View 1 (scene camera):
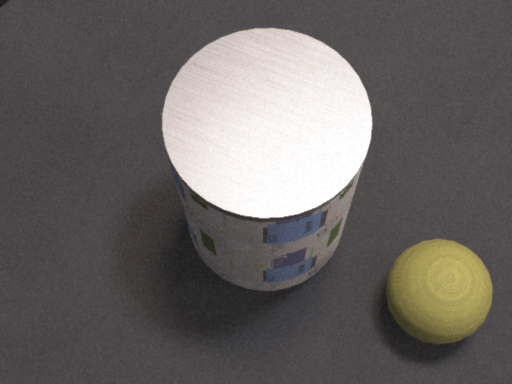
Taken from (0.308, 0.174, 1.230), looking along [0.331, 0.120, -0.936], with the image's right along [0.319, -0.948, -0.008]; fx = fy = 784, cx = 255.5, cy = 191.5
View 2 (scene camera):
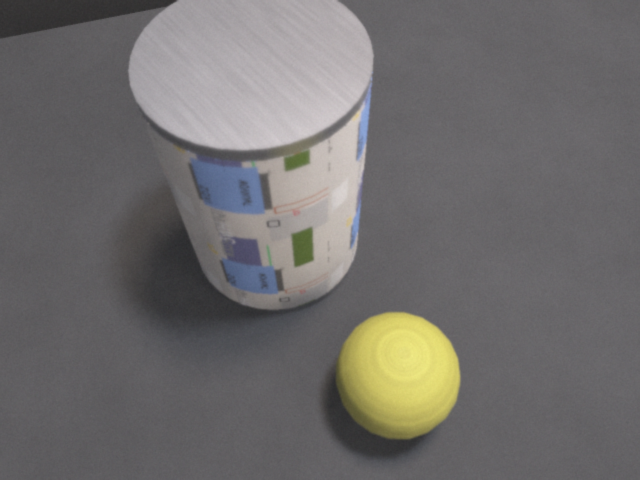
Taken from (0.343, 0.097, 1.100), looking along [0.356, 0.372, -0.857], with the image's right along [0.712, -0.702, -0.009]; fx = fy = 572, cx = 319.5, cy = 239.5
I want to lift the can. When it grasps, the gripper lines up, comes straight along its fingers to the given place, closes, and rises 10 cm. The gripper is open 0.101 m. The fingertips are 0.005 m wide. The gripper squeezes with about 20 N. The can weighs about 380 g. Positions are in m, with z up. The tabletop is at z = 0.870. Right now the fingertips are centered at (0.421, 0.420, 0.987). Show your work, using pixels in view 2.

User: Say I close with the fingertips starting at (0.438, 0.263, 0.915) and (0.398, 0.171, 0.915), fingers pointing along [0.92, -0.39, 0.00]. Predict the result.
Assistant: Open fingertips: (214, 97) and (291, 288)
Their height above the table: 0.045 m
Way in: clear.
The fingers overlap it by 0.029 m from their tips.
Width at the pads: 0.071 m
Once gripped, the pads press on it about 15° from head-on.
Weight: about 380 g
Center of mass: (267, 168)
The pads can hold that.
Answer: It's held firmly, and lifts cleanly.
